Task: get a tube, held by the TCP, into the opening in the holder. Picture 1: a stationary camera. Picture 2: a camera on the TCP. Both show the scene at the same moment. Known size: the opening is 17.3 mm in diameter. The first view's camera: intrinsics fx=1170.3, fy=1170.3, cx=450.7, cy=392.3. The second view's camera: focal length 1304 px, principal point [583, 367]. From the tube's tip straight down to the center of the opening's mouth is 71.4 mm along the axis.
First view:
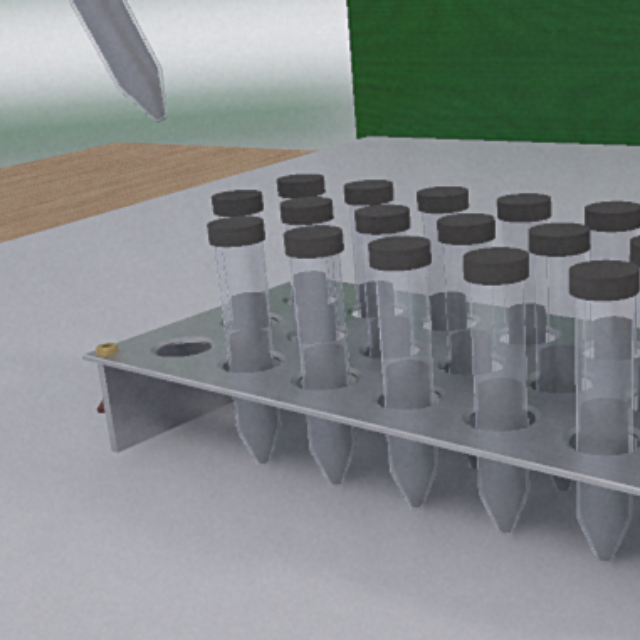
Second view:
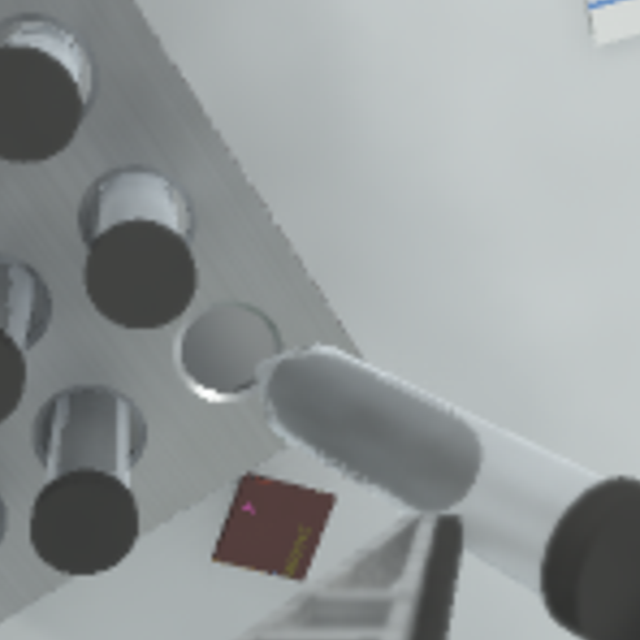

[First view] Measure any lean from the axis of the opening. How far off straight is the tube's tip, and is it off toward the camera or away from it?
5°, away from the camera

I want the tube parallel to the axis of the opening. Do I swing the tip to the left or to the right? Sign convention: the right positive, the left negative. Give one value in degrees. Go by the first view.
-21

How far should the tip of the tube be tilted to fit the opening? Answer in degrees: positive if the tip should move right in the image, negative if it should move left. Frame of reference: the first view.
-21°

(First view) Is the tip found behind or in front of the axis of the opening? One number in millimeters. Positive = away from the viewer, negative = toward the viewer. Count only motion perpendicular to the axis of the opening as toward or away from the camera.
-20
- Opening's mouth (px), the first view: [183, 346]
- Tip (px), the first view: [162, 119]
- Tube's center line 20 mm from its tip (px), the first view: [125, 51]
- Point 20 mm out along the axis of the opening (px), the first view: [174, 284]
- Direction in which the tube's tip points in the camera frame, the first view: [0.37, 0.80, 0.48]
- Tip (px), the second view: [268, 371]
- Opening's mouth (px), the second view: [228, 352]
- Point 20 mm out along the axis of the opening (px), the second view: [237, 386]
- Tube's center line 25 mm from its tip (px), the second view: [363, 423]
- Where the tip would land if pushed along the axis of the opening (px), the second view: [228, 250]
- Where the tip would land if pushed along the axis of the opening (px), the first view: [194, 365]
